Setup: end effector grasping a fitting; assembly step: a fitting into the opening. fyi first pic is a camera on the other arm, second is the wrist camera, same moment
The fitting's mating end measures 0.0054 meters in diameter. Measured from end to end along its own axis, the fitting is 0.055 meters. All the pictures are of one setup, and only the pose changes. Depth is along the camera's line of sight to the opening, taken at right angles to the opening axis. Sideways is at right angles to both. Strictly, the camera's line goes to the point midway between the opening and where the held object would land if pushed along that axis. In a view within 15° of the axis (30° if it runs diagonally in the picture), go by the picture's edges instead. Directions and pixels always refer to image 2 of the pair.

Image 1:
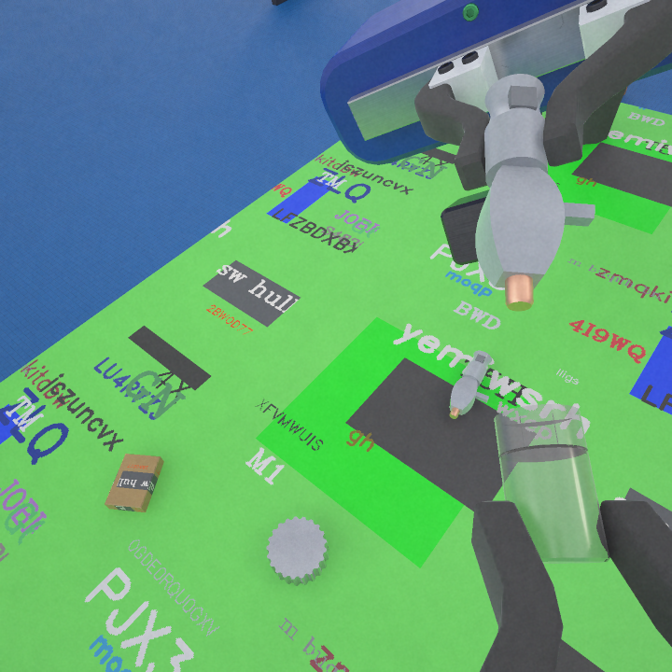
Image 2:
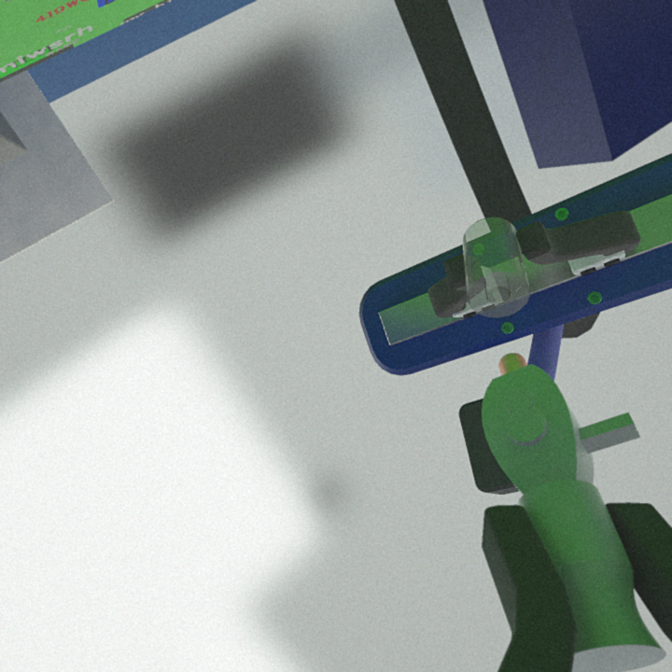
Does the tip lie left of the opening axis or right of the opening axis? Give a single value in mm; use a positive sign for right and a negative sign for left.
0
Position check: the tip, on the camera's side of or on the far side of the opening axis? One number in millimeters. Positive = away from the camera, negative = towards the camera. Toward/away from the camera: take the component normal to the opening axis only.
-2

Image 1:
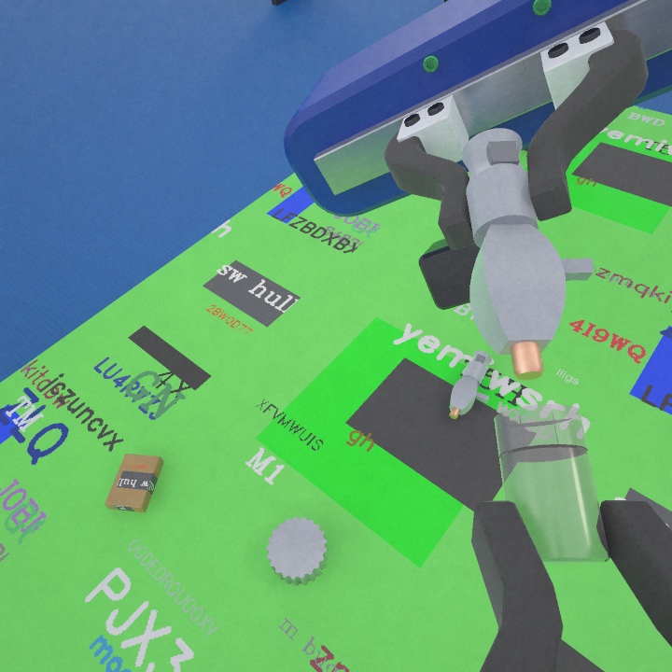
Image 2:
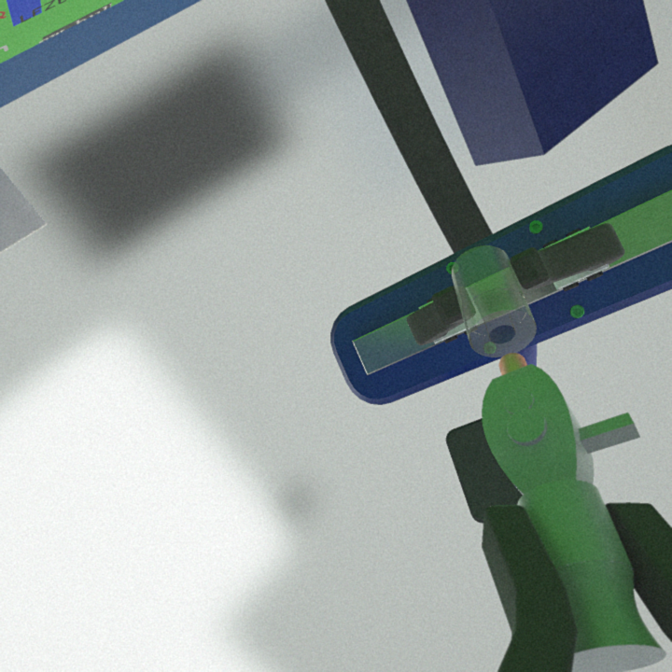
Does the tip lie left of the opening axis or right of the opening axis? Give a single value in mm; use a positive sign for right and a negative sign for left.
0
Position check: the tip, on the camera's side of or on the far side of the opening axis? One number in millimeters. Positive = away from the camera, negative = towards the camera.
0

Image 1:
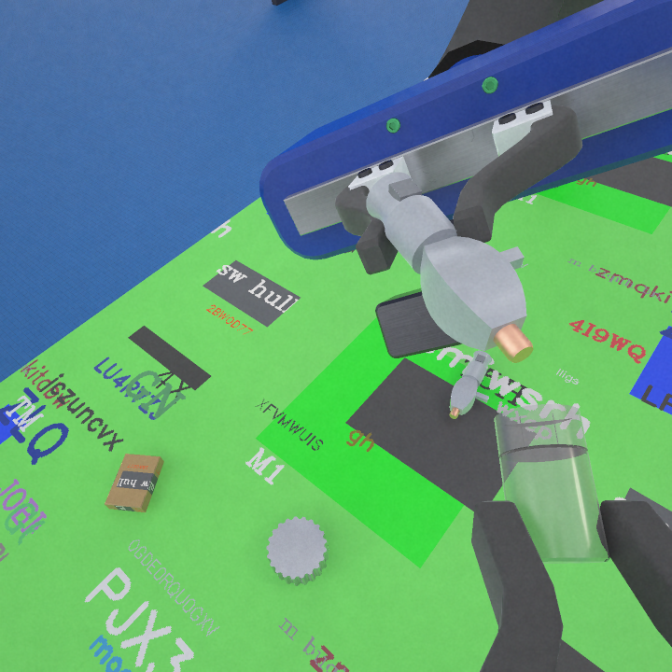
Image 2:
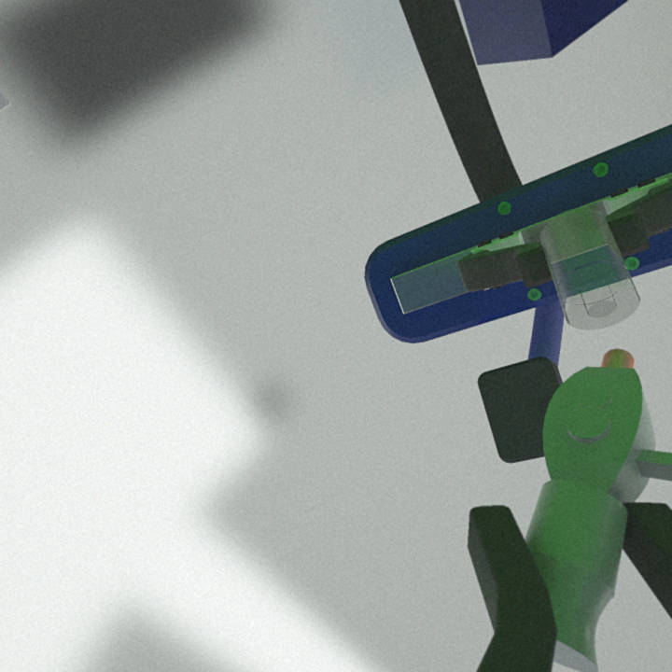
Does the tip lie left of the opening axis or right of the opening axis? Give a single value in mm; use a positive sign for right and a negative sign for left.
0
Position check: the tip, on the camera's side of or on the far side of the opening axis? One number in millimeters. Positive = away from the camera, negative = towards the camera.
-1

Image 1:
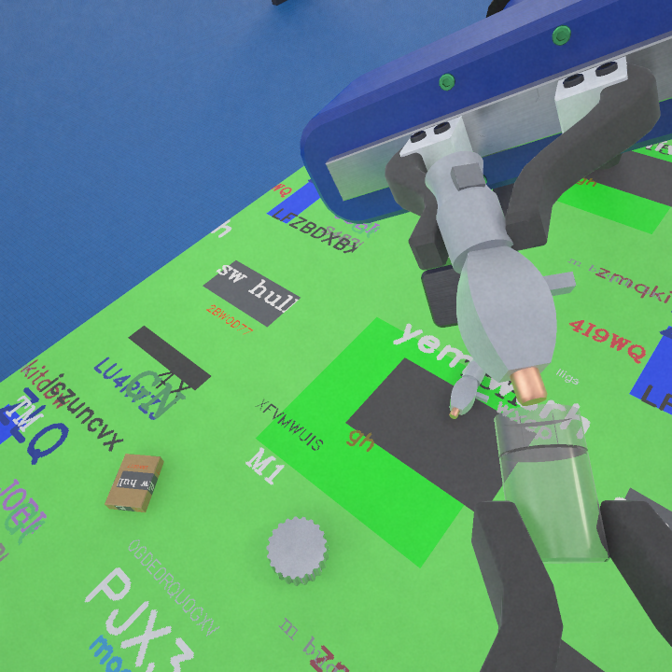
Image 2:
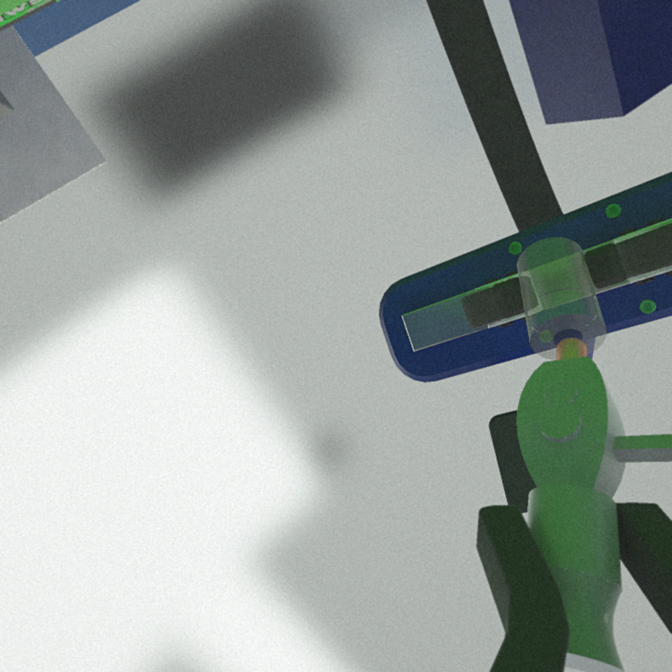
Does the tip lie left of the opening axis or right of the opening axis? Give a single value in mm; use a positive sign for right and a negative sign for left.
0
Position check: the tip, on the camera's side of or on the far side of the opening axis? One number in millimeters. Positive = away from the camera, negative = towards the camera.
-2
